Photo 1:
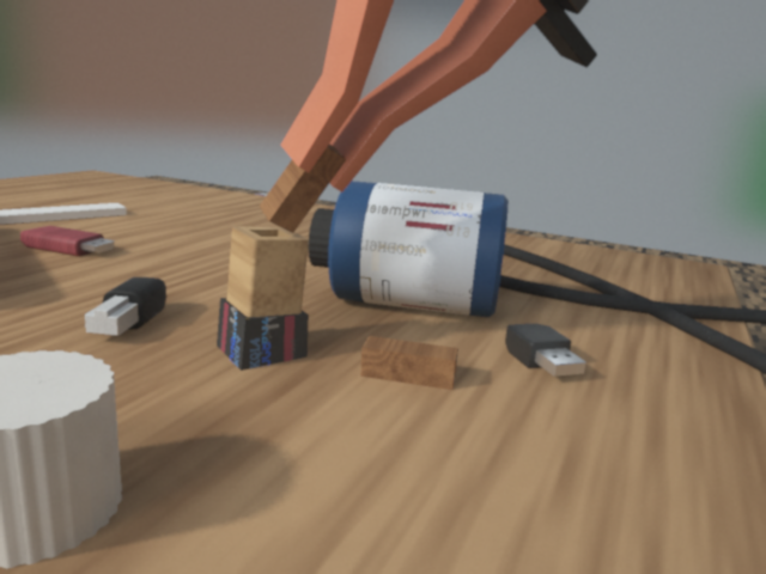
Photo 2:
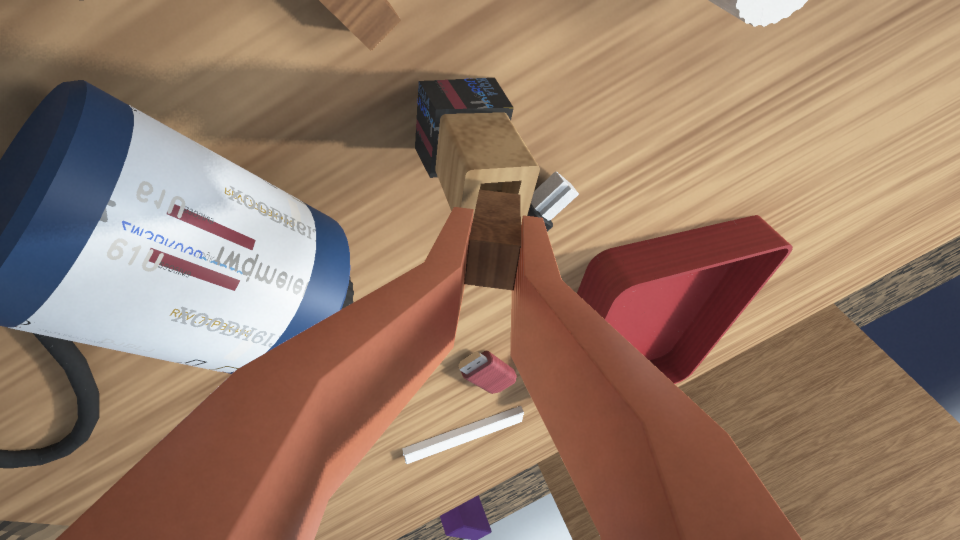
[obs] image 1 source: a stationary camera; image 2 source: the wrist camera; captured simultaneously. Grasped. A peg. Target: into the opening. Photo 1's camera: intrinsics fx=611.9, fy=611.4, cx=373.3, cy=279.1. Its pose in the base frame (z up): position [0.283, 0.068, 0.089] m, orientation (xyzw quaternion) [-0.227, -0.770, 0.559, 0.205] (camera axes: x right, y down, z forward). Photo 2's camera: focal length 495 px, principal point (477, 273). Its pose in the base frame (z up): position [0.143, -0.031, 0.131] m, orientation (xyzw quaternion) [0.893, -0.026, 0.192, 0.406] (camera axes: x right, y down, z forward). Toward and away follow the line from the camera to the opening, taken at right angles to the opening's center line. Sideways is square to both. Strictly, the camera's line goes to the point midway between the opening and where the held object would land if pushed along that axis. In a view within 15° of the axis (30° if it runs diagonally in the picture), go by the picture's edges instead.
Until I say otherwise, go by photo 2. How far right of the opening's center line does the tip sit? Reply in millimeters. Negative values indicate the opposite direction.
-1.4

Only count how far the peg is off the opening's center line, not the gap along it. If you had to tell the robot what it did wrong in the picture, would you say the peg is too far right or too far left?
I'd say it's too far left.

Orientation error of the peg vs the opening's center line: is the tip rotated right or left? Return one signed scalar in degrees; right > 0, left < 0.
11

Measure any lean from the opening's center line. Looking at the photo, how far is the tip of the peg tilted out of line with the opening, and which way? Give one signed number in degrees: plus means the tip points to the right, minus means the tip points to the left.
11°

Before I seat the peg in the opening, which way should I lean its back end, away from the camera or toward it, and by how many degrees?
Away from the camera, by 28 degrees.

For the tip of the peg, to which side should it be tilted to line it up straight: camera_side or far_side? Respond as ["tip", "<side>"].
["tip", "camera_side"]

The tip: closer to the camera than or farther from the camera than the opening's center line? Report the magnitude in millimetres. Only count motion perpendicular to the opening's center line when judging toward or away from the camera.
0.8 mm closer

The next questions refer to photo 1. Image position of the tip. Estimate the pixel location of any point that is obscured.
(276, 220)

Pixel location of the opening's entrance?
(270, 233)

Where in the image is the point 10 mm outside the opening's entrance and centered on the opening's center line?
(272, 203)

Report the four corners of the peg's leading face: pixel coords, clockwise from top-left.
(259, 206), (282, 218), (293, 233), (268, 221)

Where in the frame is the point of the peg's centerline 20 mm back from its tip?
(310, 171)

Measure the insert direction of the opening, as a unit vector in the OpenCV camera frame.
[-0.13, 0.96, 0.25]

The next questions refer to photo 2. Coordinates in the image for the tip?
(497, 210)

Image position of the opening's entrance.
(497, 199)

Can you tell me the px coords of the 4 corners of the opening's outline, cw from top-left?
(480, 183), (521, 180), (513, 213), (474, 217)

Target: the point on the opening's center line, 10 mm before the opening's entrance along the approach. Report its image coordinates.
(510, 224)

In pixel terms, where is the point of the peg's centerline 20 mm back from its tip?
(494, 244)

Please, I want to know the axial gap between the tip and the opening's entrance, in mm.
4.5

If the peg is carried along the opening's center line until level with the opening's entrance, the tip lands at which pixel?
(491, 199)

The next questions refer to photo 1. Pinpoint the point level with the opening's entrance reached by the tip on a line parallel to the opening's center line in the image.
(274, 233)

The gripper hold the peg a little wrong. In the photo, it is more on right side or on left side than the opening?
Right side

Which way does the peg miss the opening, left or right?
right
